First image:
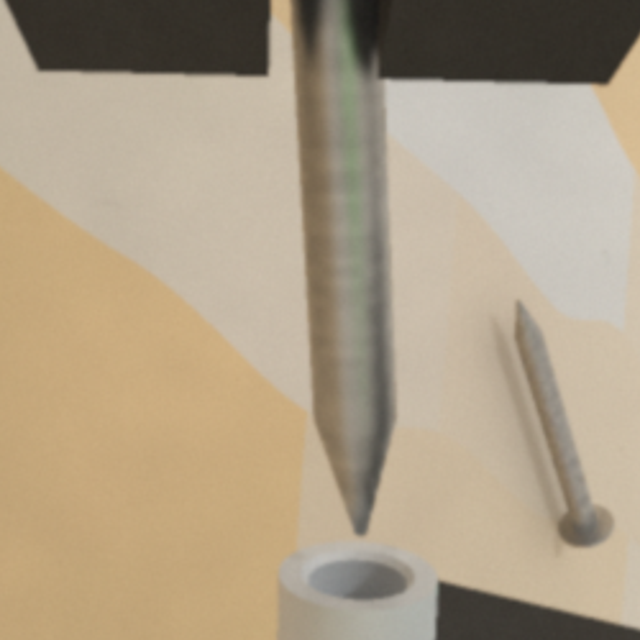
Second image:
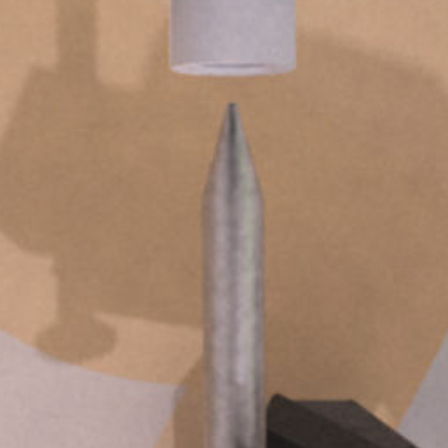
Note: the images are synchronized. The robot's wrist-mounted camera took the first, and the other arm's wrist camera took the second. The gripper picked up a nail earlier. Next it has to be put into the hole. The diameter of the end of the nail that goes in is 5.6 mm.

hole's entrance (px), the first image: (358, 574)
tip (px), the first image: (360, 533)
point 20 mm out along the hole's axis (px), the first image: (369, 292)
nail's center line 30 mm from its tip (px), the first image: (340, 89)
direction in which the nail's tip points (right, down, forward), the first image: [0.06, 0.96, 0.27]
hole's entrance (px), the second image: (232, 69)
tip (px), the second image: (231, 103)
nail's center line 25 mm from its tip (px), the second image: (234, 379)
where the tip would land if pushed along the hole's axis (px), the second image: (231, 69)
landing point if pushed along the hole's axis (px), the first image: (359, 573)
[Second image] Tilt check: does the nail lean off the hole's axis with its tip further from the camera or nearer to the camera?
nearer
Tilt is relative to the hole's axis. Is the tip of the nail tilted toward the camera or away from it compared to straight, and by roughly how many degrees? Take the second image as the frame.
Toward the camera, 5°
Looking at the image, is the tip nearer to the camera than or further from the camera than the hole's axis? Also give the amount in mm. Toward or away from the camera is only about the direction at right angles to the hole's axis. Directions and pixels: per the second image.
nearer, 0.1 mm
